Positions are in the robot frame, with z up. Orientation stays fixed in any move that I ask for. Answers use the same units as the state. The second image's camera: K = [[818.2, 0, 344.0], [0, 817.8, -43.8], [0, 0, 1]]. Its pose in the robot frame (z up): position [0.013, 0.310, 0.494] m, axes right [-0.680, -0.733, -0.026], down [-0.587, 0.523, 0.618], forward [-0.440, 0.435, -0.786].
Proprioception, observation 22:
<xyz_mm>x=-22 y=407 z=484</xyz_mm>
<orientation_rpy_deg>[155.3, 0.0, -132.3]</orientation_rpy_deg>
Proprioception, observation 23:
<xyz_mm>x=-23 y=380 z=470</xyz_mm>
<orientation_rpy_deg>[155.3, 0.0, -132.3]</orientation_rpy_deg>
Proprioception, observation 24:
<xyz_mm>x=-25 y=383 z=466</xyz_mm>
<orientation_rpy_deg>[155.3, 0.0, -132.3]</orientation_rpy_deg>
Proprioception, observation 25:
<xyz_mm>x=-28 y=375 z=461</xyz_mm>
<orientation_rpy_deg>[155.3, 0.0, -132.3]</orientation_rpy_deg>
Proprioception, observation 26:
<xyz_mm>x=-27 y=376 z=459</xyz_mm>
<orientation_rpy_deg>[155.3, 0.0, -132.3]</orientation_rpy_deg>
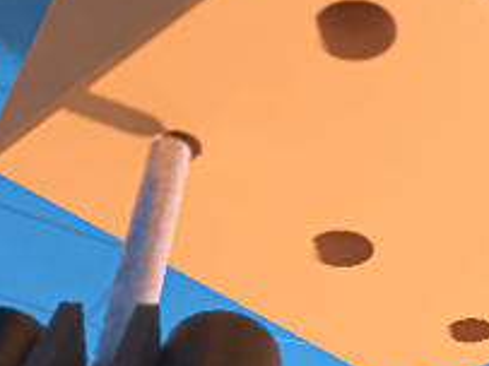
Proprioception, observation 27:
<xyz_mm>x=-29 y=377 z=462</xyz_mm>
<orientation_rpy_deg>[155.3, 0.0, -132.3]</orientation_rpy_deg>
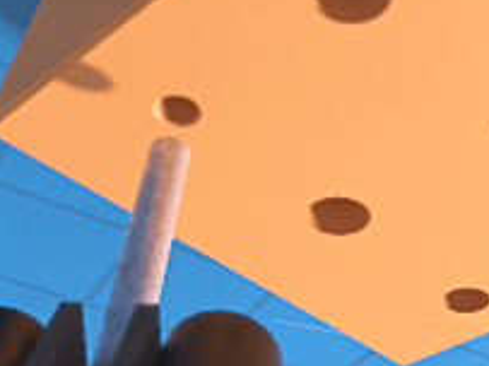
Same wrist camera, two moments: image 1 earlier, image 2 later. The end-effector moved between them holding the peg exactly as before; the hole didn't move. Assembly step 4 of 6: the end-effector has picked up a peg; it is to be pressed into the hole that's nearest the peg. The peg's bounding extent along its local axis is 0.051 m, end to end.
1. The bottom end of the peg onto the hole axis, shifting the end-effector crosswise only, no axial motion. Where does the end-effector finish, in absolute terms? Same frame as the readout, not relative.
x=-29 y=377 z=462
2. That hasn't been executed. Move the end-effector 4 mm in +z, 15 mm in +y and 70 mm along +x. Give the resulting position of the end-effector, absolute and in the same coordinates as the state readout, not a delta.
x=41 y=392 z=466
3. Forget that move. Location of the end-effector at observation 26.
x=-27 y=376 z=459
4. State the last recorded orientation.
[155.3, 0.0, -132.3]
